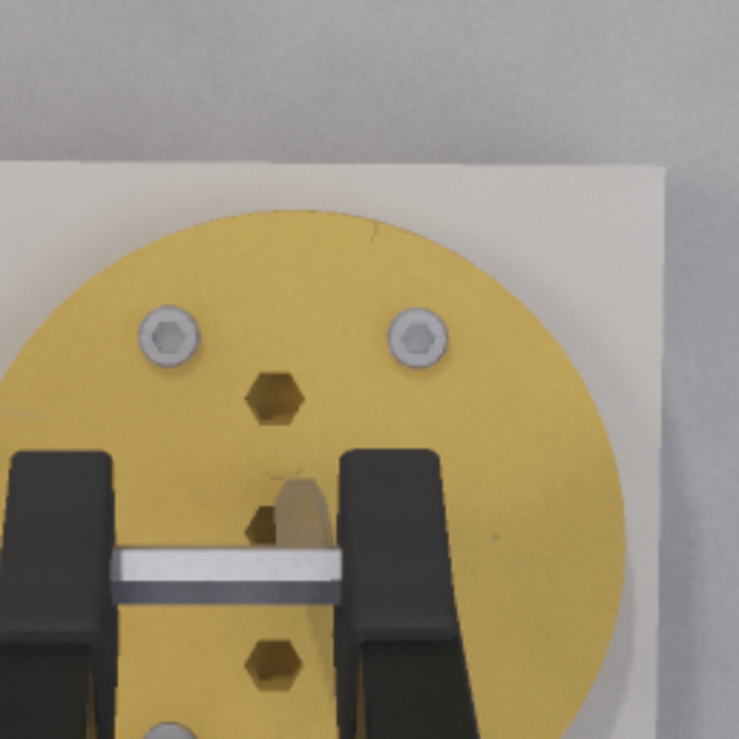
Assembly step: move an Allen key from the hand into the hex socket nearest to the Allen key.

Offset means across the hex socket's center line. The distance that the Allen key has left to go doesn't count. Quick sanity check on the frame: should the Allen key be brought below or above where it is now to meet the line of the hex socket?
Below
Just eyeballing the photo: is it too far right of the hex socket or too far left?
It's too far right.
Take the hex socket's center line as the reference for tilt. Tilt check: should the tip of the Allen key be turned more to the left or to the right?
right
